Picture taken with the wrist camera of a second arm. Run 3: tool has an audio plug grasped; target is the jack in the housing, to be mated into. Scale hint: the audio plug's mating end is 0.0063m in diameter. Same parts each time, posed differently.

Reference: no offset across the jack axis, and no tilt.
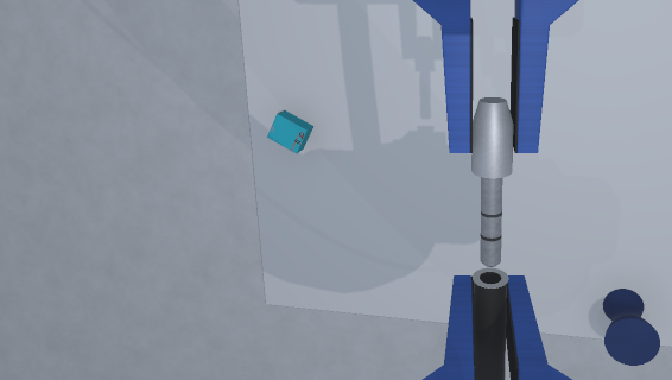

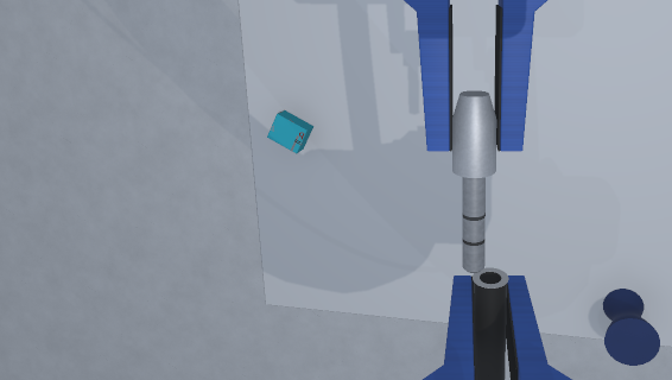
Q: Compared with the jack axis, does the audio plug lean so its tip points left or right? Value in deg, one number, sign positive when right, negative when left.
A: 0

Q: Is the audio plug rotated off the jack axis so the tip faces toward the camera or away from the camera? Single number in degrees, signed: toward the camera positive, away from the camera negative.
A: 0

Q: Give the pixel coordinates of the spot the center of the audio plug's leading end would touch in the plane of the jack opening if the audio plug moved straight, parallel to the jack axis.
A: [473, 297]

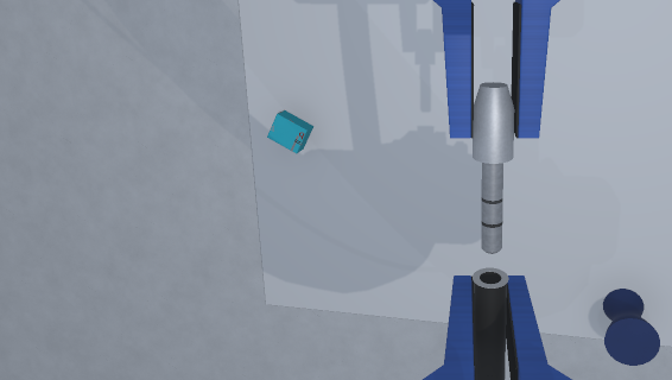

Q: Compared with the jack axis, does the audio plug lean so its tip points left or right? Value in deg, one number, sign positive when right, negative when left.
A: 0

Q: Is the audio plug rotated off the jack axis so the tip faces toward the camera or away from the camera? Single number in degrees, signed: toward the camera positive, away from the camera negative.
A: 0

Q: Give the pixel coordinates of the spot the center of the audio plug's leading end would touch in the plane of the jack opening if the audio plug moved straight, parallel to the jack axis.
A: [491, 277]

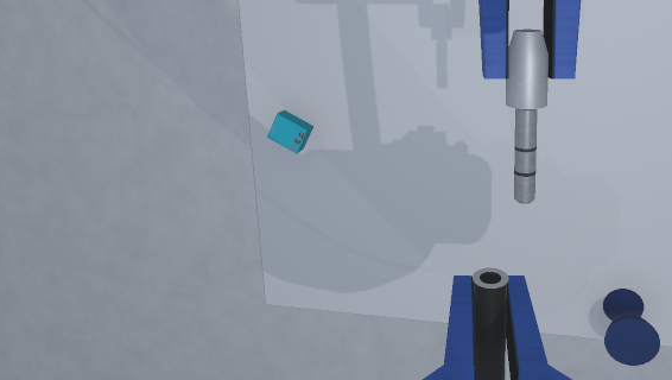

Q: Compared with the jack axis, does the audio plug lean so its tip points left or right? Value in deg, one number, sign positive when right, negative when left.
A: 0

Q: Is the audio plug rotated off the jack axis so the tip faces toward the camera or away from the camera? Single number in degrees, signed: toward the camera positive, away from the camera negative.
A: 0

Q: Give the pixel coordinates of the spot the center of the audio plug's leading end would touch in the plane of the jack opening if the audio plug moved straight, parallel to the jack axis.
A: [522, 273]

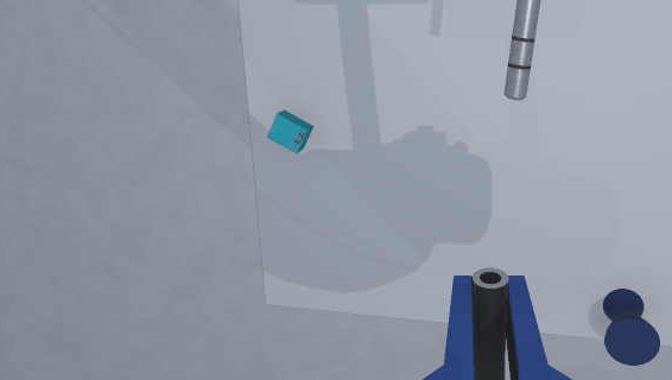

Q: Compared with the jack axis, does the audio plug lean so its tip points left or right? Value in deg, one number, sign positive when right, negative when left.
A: -7

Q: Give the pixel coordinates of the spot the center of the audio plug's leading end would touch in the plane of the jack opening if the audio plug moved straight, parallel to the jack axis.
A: [510, 278]

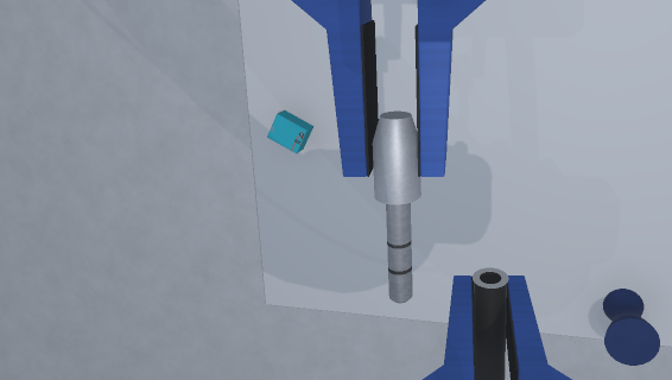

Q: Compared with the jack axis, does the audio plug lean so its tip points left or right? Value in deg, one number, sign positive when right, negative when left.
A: 0

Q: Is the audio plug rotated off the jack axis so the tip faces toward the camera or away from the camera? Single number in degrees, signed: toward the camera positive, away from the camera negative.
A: 0

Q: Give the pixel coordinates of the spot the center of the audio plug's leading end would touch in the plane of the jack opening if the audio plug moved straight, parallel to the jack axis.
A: [401, 316]

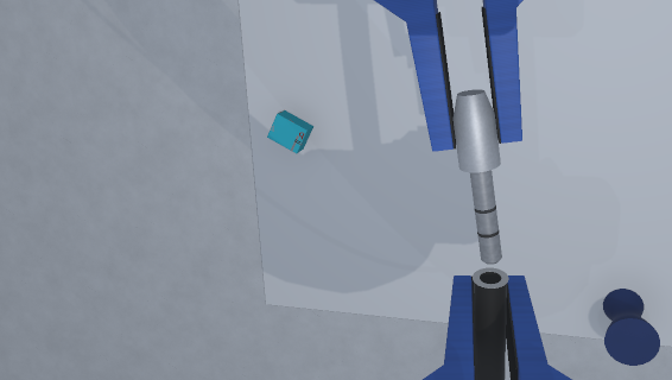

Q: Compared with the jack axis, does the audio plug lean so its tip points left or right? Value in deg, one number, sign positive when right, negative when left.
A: 7

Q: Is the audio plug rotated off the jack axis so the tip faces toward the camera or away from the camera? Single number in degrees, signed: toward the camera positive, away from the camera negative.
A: 1

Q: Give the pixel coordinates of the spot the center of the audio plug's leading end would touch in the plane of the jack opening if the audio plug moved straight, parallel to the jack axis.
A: [491, 285]

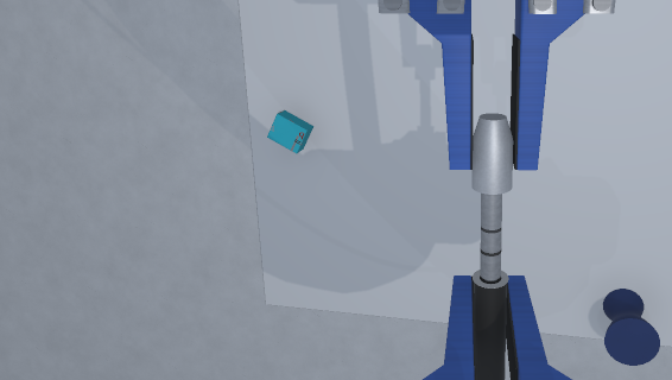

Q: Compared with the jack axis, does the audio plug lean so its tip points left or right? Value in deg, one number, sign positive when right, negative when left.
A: 0

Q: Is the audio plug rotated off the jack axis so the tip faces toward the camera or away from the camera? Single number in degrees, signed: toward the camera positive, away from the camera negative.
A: 0

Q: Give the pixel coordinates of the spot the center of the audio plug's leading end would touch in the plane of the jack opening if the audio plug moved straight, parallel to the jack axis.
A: [490, 277]
